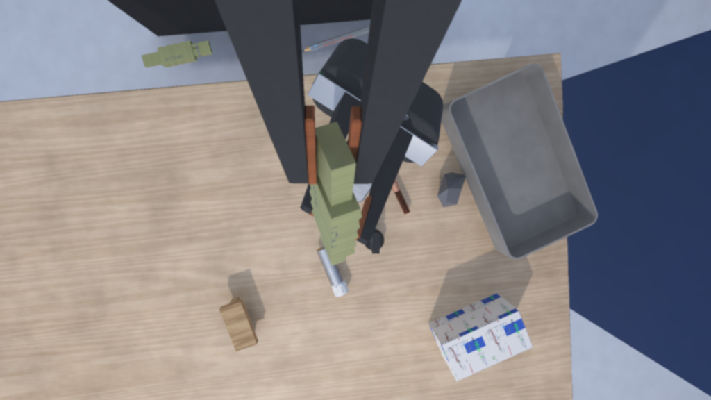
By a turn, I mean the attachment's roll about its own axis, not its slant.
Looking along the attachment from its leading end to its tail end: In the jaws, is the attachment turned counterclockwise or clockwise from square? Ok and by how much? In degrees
19.9 degrees clockwise
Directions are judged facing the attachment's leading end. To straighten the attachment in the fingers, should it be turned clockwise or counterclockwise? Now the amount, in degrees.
19.9 degrees counterclockwise
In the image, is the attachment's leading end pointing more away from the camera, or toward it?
Away
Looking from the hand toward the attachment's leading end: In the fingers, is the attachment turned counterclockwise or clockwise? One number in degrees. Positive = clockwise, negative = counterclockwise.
-19.9
